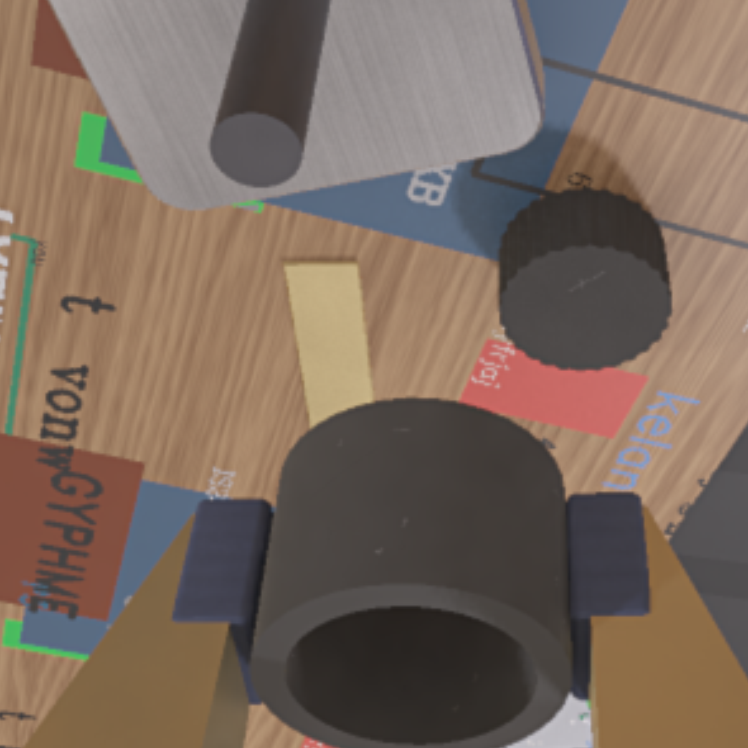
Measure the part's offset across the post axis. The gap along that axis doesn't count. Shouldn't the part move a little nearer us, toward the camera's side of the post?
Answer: Yes
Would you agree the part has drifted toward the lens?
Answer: No
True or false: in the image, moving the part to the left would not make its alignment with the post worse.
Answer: True
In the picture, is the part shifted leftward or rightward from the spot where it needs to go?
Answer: It's shifted rightward.
